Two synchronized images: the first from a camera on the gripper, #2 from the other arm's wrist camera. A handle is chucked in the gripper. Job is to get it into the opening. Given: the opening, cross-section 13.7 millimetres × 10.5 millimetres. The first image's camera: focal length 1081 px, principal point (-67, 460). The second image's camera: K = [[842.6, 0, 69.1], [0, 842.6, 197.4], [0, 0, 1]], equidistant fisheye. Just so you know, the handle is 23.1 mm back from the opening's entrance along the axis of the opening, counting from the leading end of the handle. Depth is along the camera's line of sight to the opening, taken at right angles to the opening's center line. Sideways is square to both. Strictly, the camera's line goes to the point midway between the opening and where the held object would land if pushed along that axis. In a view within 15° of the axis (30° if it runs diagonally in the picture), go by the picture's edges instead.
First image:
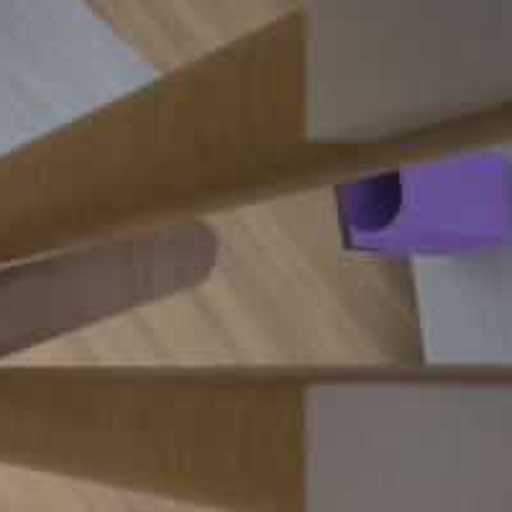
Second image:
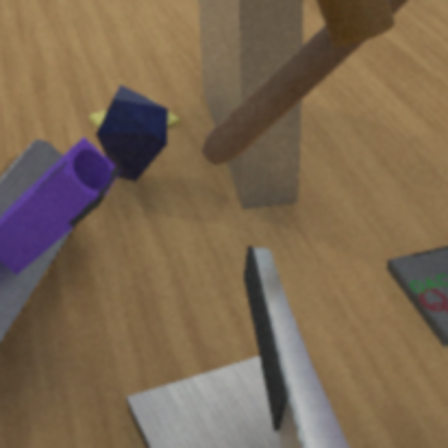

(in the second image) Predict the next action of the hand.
Tilt the handle's back end 2 degrees down in the image and 13 degrees closer to the camera, pivoting on its leading end. Twist it 20 degrees counterclockwise, as seen from its back end. Move the handle 16.5 mm up in the image and 9.1 mm closer to the camera. Then push it straight in.
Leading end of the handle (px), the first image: (204, 246)
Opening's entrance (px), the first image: (370, 191)
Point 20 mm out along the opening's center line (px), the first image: (306, 182)
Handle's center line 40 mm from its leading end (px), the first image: (48, 297)
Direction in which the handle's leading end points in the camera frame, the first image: [0.71, -0.31, 0.63]
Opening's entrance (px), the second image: (92, 169)
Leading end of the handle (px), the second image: (210, 156)
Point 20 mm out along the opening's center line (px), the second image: (142, 124)
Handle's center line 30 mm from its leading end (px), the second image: (300, 74)
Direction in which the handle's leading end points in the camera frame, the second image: [-0.64, 0.62, 0.45]
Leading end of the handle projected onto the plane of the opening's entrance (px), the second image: (150, 205)
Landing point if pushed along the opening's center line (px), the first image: (280, 251)
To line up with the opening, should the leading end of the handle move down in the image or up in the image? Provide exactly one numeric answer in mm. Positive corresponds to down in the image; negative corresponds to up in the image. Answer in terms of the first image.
-11.6
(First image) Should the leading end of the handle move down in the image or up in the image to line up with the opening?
Up
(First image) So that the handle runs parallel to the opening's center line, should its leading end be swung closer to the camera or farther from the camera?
Closer
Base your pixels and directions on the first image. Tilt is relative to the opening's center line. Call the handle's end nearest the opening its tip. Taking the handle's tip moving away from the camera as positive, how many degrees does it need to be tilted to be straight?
-4°
